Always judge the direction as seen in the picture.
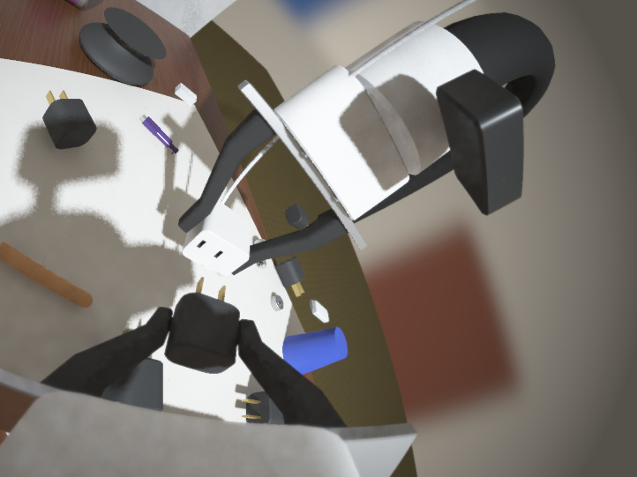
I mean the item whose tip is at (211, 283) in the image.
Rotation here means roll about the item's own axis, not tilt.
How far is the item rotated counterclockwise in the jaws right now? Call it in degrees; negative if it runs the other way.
-18.8
